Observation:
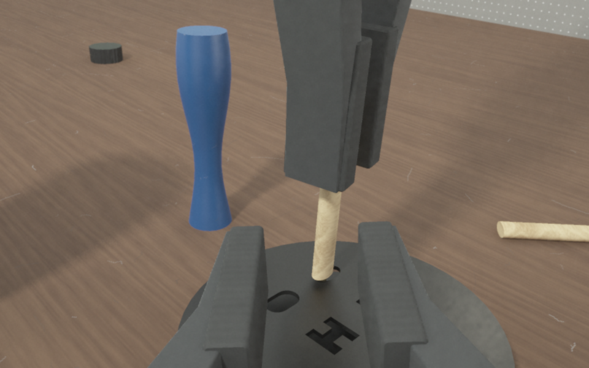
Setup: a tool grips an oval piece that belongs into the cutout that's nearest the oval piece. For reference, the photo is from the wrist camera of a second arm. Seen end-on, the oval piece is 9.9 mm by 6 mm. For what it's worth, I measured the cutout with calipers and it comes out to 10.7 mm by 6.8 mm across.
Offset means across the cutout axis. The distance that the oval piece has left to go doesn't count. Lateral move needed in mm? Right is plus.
2 mm
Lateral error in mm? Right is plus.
-2 mm
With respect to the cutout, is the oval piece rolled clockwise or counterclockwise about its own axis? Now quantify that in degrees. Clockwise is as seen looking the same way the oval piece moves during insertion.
counterclockwise, 14 deg
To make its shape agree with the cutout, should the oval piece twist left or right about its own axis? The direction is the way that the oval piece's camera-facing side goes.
left
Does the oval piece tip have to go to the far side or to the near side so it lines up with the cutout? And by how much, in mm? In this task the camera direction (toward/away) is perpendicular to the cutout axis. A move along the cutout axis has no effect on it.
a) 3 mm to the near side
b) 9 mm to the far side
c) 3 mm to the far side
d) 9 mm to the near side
c
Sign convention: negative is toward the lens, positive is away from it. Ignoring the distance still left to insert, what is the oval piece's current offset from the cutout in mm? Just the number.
-3
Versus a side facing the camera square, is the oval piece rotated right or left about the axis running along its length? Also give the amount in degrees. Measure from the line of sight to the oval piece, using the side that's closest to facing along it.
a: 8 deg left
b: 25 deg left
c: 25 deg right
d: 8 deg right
b
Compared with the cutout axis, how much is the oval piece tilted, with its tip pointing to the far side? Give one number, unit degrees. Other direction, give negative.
-1
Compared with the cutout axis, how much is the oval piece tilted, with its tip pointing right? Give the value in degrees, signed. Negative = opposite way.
-1
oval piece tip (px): x=322, y=272
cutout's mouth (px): x=327, y=273
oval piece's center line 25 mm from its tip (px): x=329, y=207
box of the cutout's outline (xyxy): [315, 265, 340, 281]
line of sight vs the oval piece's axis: 55 deg
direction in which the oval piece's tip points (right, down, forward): [-0.06, 0.90, 0.44]
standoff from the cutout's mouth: 2 mm
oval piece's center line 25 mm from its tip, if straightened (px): x=326, y=207
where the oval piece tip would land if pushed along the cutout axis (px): x=322, y=277
